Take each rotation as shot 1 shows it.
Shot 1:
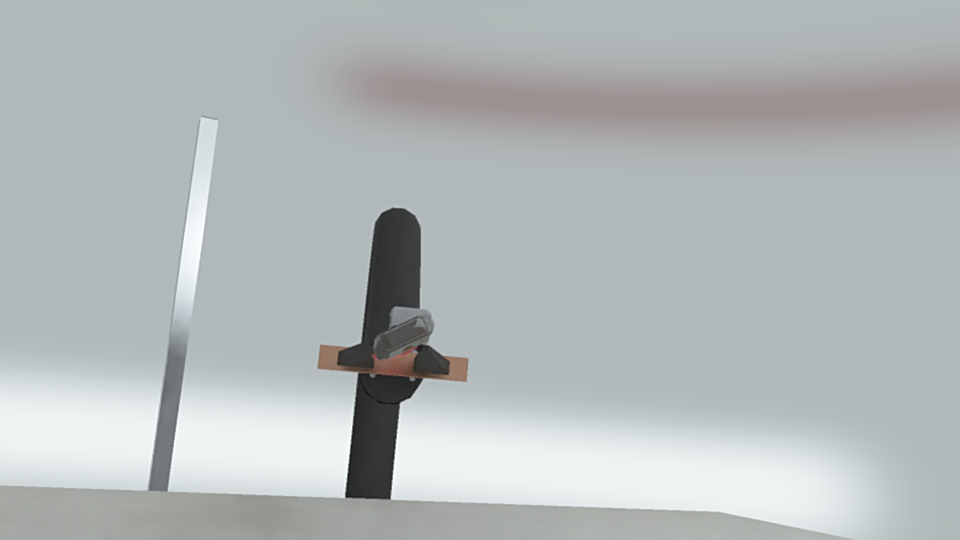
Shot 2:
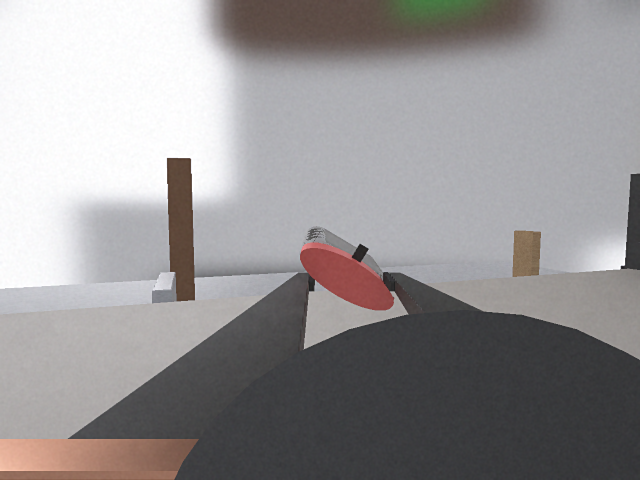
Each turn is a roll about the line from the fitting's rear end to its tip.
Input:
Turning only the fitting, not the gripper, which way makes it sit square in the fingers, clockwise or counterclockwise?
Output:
Clockwise
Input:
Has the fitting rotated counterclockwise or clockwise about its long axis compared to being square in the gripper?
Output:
Counterclockwise
